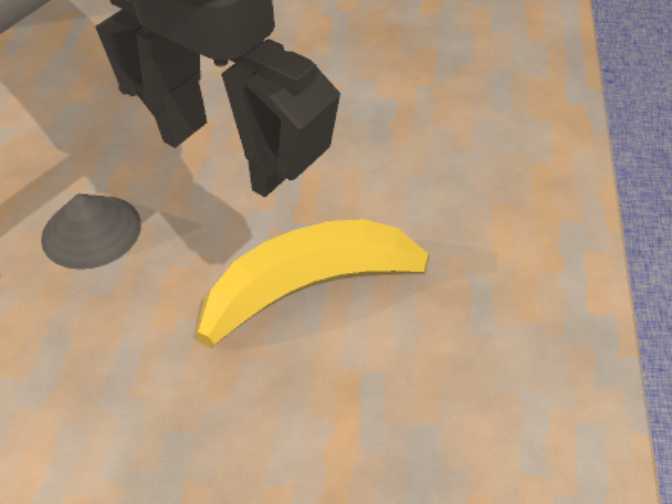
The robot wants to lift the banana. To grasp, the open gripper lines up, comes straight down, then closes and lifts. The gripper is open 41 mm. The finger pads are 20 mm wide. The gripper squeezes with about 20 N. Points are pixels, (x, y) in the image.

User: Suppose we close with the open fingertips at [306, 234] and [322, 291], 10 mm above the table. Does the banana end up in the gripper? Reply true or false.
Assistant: true
